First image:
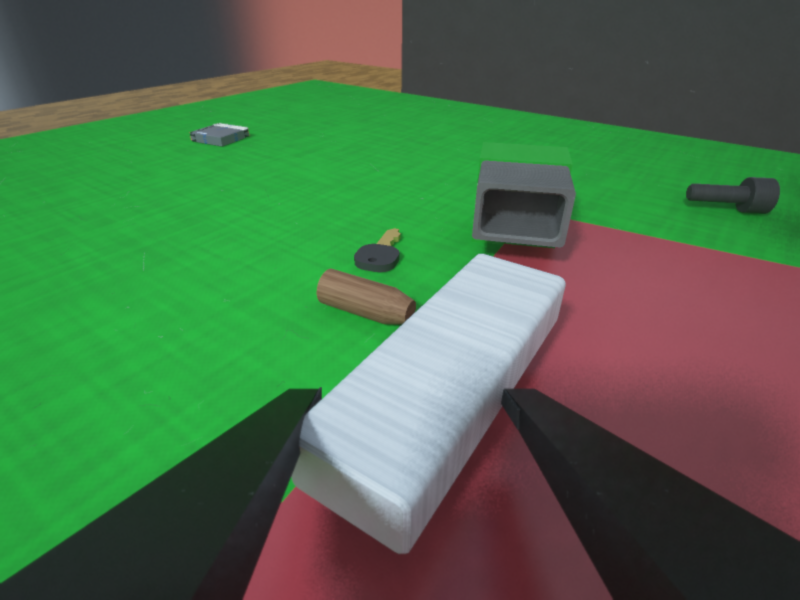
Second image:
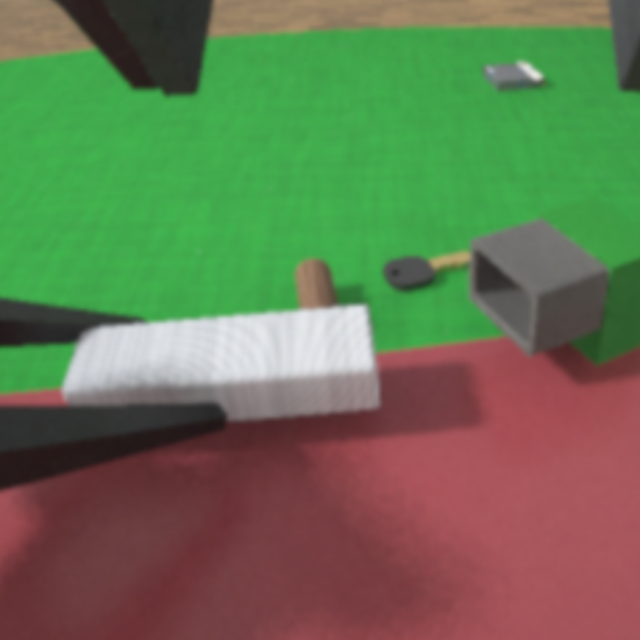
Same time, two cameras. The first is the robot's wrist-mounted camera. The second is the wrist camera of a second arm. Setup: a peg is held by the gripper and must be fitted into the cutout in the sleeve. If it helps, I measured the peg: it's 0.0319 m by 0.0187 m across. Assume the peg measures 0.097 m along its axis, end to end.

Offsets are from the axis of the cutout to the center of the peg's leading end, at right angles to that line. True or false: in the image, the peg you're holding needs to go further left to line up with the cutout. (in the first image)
False

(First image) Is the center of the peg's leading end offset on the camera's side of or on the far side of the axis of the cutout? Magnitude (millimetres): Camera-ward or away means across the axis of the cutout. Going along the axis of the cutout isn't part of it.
6.4 mm to the far side

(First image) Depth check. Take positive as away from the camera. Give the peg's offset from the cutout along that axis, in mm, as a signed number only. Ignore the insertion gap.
+6.4

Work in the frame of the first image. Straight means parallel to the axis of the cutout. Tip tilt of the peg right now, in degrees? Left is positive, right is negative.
-21°

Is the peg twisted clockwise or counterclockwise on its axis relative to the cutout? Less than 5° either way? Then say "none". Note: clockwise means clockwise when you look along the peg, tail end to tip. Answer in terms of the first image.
none
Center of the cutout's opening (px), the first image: (521, 215)
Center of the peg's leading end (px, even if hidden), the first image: (516, 286)
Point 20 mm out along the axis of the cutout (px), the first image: (521, 236)
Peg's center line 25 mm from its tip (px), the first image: (486, 322)
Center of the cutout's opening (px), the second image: (500, 297)
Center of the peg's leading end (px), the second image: (373, 355)
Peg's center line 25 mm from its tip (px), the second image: (294, 362)
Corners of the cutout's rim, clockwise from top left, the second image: (474, 249), (531, 298), (526, 347), (473, 296)
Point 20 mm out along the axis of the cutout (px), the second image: (448, 315)
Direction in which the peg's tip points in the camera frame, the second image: [0.99, -0.08, 0.13]
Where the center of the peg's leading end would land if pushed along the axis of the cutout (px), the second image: (497, 311)
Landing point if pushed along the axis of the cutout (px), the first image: (516, 229)

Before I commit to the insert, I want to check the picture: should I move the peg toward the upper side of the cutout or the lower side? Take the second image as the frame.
Move it toward the upper side in the picture.

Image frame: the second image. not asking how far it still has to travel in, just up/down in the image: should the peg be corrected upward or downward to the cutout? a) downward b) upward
b

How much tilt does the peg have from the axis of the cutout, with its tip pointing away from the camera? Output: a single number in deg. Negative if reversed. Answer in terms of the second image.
-16

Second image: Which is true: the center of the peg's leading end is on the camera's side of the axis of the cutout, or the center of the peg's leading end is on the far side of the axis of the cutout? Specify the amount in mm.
5.2 mm to the far side
